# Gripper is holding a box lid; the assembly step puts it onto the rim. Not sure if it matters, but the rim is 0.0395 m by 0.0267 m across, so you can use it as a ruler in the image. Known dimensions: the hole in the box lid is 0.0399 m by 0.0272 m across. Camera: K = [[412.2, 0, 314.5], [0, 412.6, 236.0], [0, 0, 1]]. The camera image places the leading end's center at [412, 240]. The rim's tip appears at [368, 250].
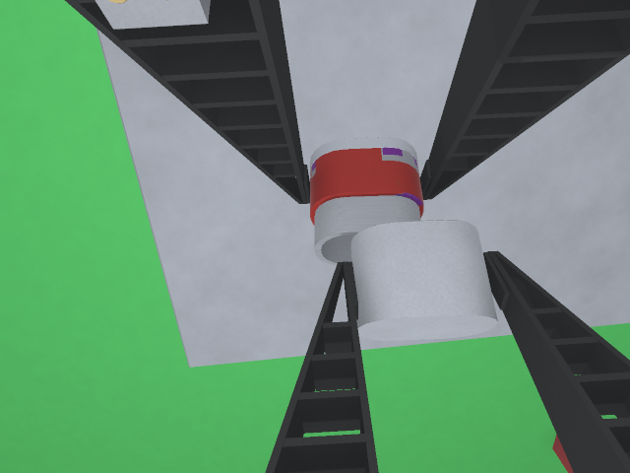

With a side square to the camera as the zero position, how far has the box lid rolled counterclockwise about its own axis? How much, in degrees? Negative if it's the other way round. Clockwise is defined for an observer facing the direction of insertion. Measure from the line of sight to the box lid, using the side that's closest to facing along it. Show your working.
Across its leading end, its midline runs from [350, 243] to [475, 238]
Square to the camera, that would run from [351, 248] to [477, 232]
So it's rolled about 11° clockwise
Answer: -11
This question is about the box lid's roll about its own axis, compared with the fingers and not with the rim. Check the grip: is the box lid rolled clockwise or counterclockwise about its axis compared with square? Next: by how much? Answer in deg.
counterclockwise, 1°
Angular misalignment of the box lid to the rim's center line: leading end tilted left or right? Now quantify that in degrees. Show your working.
Leading end at [412, 240]
30 mm back along its center line: [424, 327]
If it were straight, that would be at [423, 325]
The difference has a component of 1.1 px right
At about 3.3 px/mm, that's 1.1 / 3.3 = 0.3 mm
Its back end leans asin(0.3 / 30) = 1° that way, so its leading end points left
Answer: left, 1°
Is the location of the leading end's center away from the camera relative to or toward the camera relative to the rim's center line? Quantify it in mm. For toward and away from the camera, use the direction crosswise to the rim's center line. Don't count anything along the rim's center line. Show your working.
Leading end at [412, 240], rim at [368, 250]
Gap along the axis ≈ 1.1 mm
Pushed straight on, it lands at [412, 238]
Its miss has a component of 7.8 px toward the camera
Scale that way ≈ 1.32 px/mm
Offset = 7.8 / 1.32 = 5.9 mm
Answer: toward, 5.9 mm
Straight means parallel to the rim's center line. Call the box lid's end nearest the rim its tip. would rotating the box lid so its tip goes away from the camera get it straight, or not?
yes
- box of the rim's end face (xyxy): [314, 231, 424, 266]
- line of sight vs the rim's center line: 63°
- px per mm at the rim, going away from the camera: 1.3
